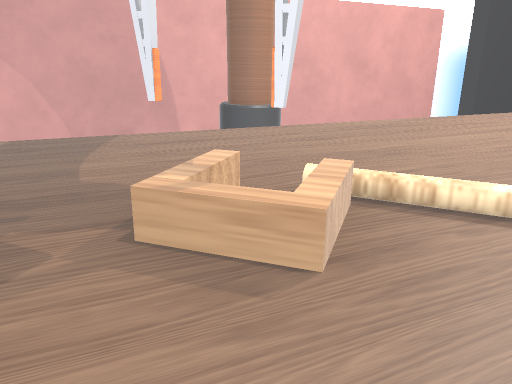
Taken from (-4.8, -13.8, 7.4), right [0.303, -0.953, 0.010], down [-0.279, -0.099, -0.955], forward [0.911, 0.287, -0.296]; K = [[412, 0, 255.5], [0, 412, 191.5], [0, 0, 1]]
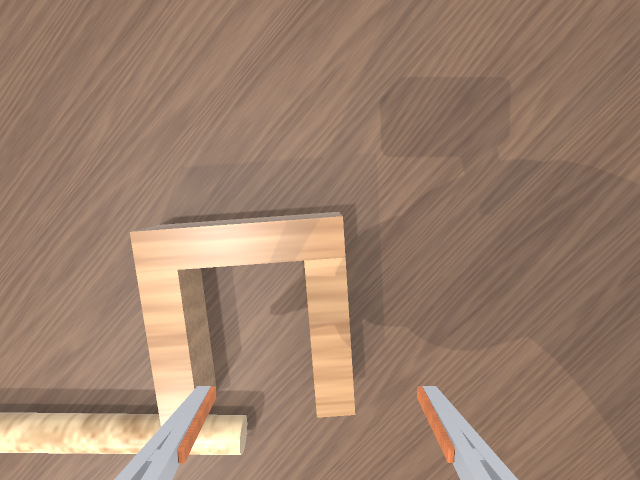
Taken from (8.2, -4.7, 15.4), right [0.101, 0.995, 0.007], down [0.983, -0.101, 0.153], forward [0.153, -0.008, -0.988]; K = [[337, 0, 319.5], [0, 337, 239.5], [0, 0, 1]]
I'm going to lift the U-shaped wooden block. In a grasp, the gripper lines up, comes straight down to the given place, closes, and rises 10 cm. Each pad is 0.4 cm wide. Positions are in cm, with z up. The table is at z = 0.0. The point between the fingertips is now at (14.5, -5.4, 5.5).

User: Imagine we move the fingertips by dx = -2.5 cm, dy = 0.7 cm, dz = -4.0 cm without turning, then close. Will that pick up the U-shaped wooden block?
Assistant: Yes

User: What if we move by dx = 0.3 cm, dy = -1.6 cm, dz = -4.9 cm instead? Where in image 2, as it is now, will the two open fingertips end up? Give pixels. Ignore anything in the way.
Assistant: (213, 338) and (351, 338)

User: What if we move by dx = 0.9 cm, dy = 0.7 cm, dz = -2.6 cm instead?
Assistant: (256, 371) and (417, 371)
